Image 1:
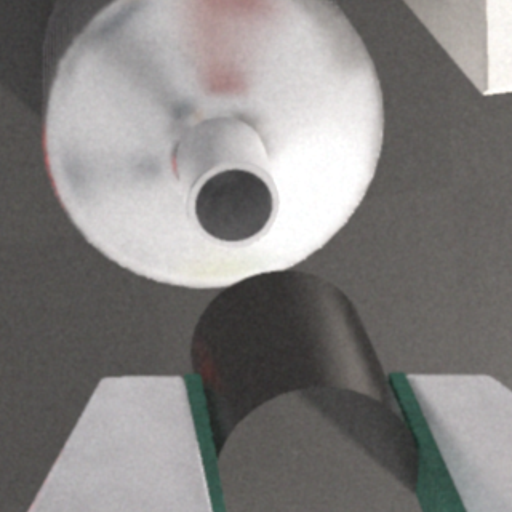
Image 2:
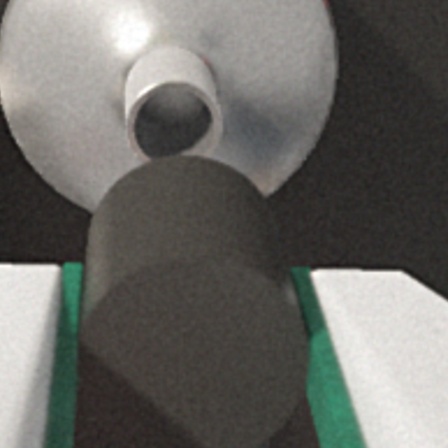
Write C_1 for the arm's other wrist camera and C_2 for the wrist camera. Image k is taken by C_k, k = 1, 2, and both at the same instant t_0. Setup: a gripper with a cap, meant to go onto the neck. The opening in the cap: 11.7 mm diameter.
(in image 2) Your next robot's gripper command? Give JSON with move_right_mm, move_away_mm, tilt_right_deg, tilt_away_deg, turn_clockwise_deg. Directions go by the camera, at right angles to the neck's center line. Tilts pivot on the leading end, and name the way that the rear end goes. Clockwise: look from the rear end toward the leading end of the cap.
{"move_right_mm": 0.3, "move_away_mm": 0.2, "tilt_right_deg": 0, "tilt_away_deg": 0, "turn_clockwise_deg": 0}

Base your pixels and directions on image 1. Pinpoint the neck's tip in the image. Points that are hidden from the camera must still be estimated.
(233, 205)

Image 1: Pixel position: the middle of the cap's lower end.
(277, 348)

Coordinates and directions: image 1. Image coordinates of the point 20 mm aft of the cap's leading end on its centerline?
(314, 468)

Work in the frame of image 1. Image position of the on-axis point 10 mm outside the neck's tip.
(244, 242)

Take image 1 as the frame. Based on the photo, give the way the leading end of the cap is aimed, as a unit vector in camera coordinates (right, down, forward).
[-0.03, -0.38, 0.92]

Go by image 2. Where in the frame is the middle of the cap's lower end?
(183, 244)

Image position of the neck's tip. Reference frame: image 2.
(173, 128)

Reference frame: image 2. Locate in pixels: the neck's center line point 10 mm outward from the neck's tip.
(177, 157)

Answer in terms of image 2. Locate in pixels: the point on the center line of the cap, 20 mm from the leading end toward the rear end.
(192, 355)

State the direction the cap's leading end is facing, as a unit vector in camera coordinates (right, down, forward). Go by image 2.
[0.00, -0.40, 0.92]

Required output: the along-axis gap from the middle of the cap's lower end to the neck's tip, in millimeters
33.4 mm

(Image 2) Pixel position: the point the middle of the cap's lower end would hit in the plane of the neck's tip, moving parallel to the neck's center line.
(171, 126)

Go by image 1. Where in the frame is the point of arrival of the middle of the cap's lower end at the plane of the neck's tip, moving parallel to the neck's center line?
(236, 207)
